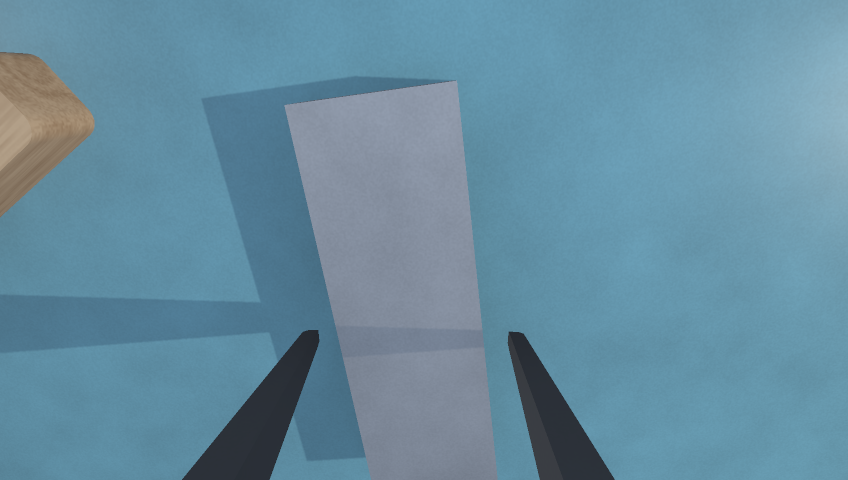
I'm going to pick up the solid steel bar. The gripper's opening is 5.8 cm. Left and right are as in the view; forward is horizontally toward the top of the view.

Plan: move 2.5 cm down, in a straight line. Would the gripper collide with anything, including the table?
Yes

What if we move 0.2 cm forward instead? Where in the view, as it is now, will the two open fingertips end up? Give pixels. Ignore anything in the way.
(318, 330) and (508, 331)
